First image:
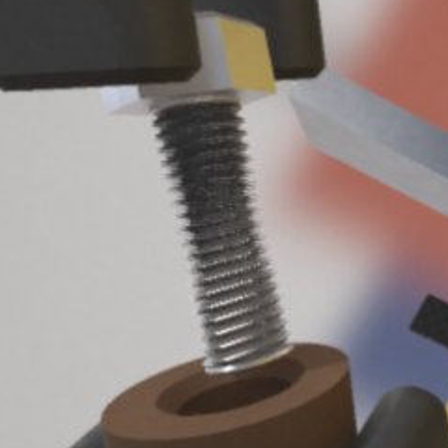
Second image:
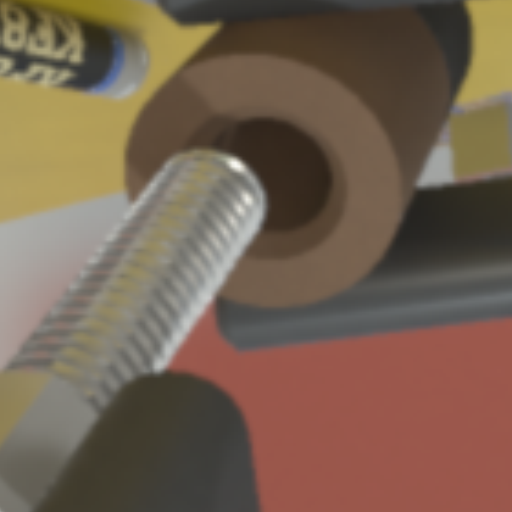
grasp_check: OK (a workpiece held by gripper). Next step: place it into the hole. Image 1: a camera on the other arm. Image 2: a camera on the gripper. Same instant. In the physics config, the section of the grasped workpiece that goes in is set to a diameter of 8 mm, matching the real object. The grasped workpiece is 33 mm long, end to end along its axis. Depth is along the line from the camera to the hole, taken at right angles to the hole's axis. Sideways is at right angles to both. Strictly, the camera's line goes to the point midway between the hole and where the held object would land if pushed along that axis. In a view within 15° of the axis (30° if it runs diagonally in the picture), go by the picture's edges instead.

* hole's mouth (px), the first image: (233, 383)
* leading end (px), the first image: (250, 361)
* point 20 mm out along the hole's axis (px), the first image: (203, 172)
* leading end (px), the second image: (215, 193)
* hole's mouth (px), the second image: (262, 184)
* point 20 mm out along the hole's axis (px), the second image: (156, 336)
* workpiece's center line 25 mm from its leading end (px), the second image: (29, 448)
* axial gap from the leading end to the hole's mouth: 0.8 mm
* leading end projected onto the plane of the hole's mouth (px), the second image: (218, 188)
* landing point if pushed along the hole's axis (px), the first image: (251, 369)

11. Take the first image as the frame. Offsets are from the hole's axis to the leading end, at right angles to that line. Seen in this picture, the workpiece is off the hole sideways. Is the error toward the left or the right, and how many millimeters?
Toward the right, 1.7 mm

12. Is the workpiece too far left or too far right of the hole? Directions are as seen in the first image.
right

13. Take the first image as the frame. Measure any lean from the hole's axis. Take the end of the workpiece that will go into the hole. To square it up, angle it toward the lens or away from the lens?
Away from the lens

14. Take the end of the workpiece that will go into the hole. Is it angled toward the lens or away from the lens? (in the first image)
Toward the lens

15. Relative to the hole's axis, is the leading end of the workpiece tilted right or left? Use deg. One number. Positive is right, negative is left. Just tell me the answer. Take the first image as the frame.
+3.4

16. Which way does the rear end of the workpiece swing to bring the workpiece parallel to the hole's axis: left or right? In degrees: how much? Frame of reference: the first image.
right, 3.4°

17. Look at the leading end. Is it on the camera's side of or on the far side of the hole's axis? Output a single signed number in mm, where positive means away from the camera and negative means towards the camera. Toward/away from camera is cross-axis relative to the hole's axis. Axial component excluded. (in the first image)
+2.8
